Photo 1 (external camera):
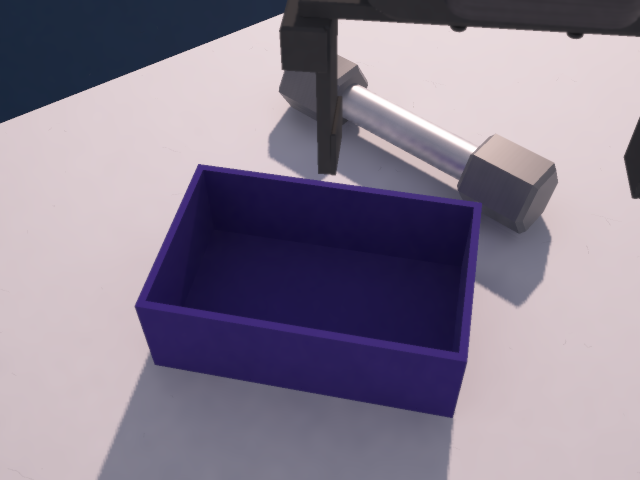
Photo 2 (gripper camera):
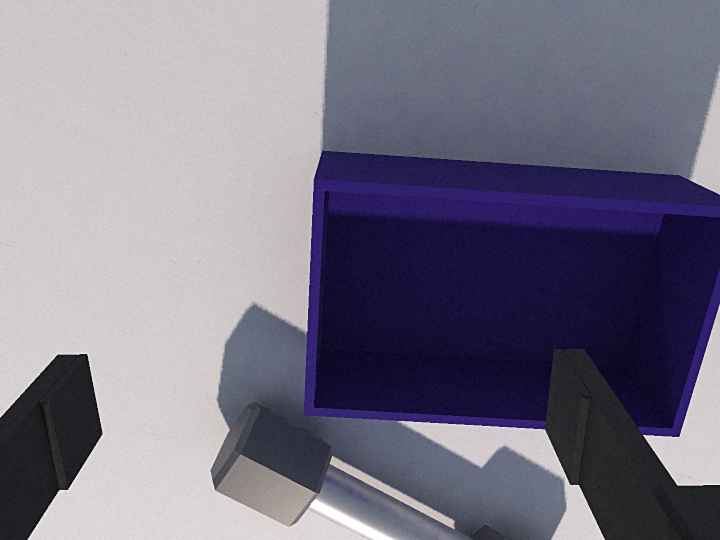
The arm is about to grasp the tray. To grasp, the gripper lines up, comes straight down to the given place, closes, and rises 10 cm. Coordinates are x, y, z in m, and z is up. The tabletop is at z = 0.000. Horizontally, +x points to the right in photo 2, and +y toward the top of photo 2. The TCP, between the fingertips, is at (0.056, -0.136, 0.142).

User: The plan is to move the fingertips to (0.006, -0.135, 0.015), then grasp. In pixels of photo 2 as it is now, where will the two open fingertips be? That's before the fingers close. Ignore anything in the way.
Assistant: (95, 227) and (349, 224)

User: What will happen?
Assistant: It's held firmly, and lifts cleanly.
